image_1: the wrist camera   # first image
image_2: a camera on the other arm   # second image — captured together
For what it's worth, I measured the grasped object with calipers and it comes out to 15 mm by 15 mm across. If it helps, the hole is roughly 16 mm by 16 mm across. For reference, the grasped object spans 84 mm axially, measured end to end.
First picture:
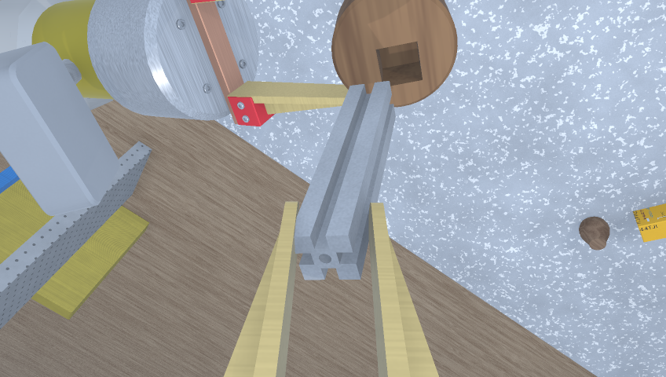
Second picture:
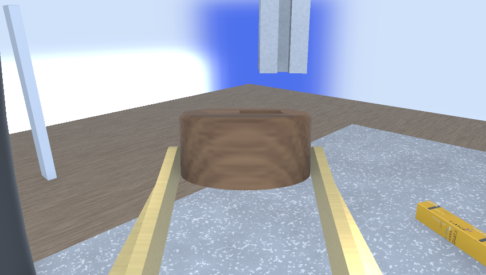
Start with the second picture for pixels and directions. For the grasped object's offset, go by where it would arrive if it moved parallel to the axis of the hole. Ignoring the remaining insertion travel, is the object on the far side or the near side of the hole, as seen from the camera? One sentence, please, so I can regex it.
It is on the near side.
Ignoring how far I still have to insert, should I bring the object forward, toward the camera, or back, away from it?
I should bring it back.
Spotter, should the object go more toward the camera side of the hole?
No
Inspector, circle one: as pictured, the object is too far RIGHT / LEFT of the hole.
Right
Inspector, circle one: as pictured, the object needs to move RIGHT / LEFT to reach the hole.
Left
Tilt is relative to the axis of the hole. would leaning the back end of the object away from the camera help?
yes
